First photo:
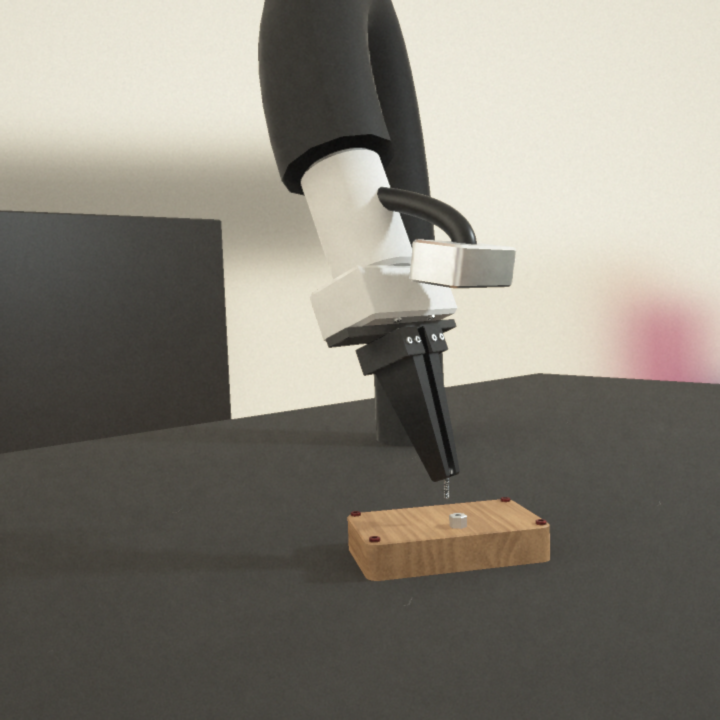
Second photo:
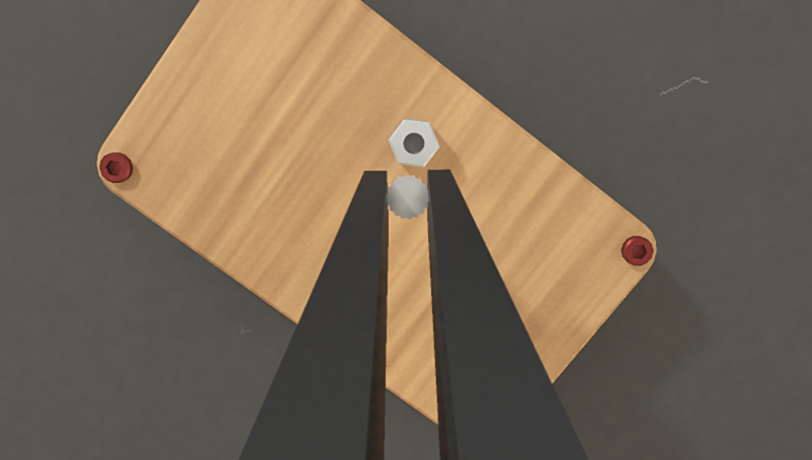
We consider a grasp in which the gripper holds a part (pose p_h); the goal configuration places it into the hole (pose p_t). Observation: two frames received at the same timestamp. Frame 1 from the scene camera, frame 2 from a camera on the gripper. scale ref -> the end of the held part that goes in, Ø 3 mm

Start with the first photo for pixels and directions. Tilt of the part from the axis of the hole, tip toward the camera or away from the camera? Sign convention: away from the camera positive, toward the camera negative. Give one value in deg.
2
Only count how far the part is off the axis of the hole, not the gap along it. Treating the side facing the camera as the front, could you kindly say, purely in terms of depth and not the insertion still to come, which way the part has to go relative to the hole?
Toward the front
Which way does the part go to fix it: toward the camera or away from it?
Toward the camera, 6.0 mm.
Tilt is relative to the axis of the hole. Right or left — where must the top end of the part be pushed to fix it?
It must be pushed to the left.
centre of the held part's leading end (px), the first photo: (446, 497)
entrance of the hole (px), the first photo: (457, 515)
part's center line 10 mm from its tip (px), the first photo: (446, 481)
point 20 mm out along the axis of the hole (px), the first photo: (456, 481)
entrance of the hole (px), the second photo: (414, 143)
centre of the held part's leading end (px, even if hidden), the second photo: (407, 191)
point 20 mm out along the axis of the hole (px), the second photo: (415, 148)
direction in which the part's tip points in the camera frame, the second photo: [0.00, -0.12, 0.99]
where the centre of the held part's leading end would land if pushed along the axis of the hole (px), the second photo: (407, 186)
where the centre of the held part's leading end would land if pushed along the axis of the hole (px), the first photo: (446, 512)
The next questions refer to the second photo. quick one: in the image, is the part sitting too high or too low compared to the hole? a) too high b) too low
b
